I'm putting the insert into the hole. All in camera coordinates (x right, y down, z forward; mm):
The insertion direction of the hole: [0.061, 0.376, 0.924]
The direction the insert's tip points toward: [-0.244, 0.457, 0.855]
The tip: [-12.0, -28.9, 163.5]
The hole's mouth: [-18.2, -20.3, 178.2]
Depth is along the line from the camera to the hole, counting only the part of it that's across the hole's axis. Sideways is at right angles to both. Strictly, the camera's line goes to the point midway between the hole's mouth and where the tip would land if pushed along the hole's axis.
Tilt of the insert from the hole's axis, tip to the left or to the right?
left
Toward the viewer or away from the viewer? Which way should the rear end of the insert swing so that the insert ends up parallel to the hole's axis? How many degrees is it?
toward, 1°
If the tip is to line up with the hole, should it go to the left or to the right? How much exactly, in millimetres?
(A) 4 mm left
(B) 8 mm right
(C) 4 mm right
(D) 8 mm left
D
